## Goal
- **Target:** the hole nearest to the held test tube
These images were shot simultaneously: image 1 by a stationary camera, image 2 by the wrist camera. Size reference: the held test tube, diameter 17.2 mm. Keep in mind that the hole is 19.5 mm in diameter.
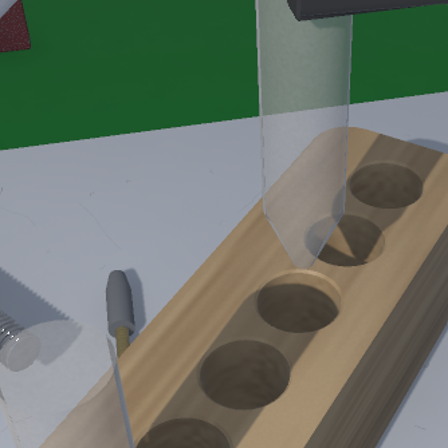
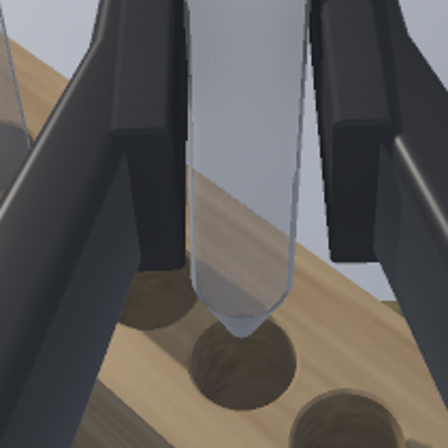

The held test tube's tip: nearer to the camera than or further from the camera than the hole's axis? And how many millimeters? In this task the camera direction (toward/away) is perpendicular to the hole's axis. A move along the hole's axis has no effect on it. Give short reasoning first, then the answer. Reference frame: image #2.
Image #2: tip at (241, 326), hole at (243, 358)
Image #1: tip at (303, 262), hole at (298, 300)
Let g be the gap along the axis, d the offset away from image #2's camera, and s the offset to the right in image #2
s ≈ -0.1 mm
In image #2 it looks 5.3 mm out along the axis: 0.53 g + 0.85 d = 5.3
In image #1 it looks 8.4 mm out along the axis: 0.7 g - 0.22 d + 0.68 s = 8.4
Solving: g = 11.8 mm, d = -1.1 mm
=> 1.1 mm nearer
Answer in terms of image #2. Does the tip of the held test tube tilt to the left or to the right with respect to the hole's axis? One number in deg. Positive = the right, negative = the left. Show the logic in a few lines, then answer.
Tip at (241, 326)
50 mm back along its center line: (244, 135)
If it were straight, that would be at (230, 135)
The difference has a component of 13.8 px to the right
At about 6.65 px/mm, that's 13.8 / 6.65 = 2.1 mm
Its top leans asin(2.1 / 50) = 2° that way, so its tip points to the left
=> -2
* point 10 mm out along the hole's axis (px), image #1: (299, 268)
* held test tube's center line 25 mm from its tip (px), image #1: (304, 169)
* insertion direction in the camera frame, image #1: [0.01, 0.70, 0.71]
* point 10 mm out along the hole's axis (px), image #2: (241, 327)
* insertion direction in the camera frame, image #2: [0.03, 0.78, 0.62]
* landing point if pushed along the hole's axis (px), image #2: (243, 363)
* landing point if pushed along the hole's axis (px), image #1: (303, 299)
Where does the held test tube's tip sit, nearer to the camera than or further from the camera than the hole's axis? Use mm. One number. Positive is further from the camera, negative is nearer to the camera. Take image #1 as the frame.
0.3
